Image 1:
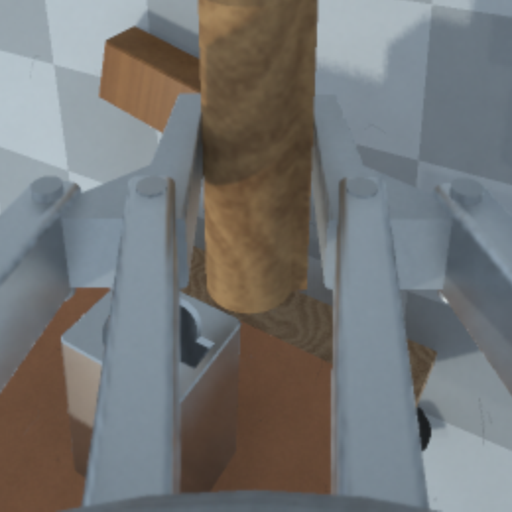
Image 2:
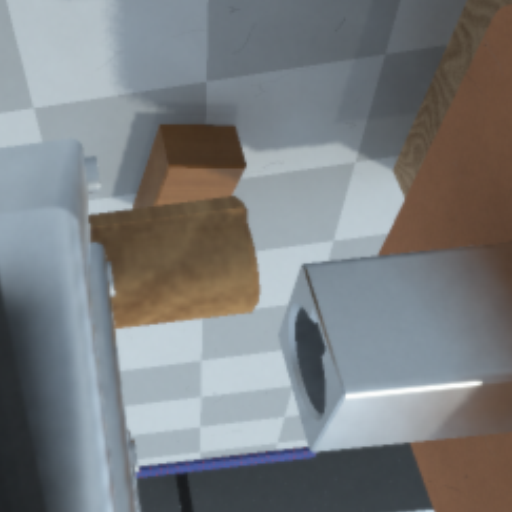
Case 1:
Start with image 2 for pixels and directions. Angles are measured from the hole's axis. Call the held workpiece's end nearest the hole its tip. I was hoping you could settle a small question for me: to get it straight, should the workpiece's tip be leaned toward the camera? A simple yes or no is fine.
No

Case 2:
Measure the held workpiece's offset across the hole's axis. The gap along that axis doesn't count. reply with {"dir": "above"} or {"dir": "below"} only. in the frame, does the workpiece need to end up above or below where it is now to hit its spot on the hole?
{"dir": "below"}

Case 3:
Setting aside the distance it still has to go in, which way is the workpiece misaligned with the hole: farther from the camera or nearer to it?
Nearer
